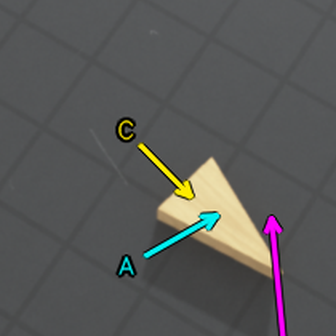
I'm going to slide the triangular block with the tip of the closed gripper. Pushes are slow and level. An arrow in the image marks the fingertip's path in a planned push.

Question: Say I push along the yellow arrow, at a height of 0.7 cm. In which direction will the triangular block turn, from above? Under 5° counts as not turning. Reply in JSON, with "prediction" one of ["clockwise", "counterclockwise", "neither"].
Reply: {"prediction": "neither"}
